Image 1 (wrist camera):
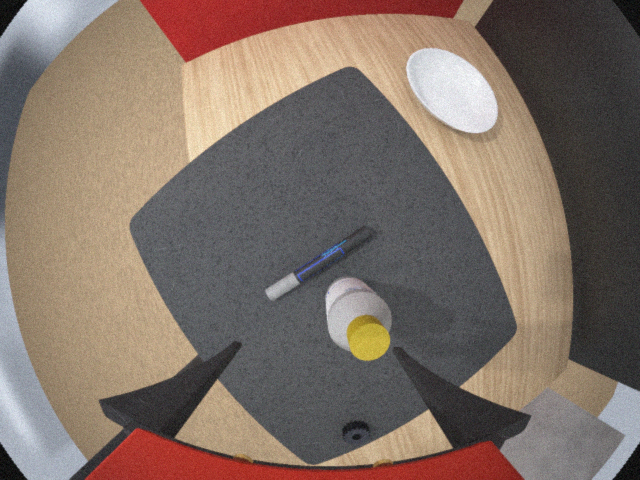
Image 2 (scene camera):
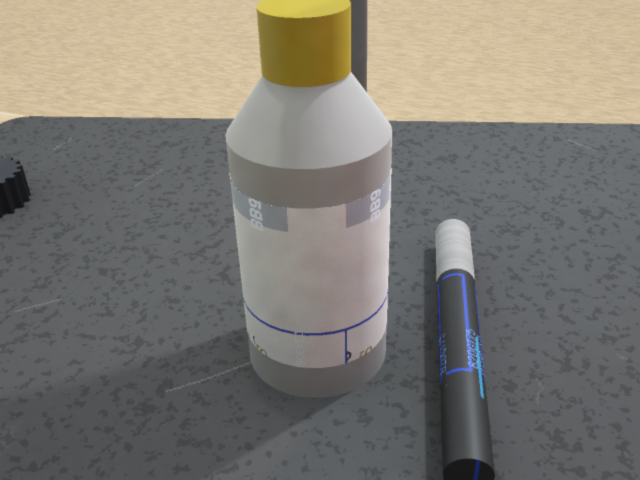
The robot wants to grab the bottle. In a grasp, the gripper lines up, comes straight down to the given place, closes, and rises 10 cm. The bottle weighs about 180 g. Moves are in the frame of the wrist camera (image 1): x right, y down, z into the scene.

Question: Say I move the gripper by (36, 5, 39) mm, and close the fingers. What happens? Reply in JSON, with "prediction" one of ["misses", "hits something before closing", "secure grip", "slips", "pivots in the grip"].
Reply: {"prediction": "secure grip"}

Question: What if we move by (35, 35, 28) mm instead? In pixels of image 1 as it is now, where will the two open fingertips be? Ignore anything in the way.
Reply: (303, 371) and (419, 367)

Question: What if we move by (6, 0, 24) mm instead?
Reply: (259, 330) and (390, 334)
